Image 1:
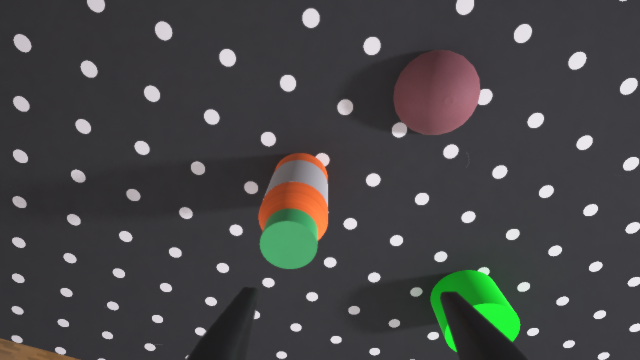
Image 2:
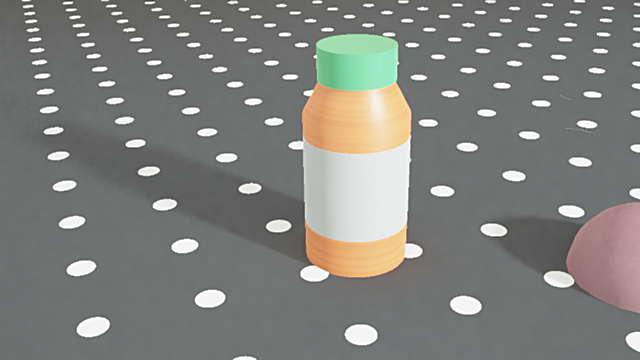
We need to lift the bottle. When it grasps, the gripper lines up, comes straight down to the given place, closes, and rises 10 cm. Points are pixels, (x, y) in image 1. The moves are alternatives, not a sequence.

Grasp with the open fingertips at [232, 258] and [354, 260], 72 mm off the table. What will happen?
A finger catches its edge, and pushes it aside.

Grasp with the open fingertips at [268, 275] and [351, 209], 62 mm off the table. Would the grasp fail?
Yes.

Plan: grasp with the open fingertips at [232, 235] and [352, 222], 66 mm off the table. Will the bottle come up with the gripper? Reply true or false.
true
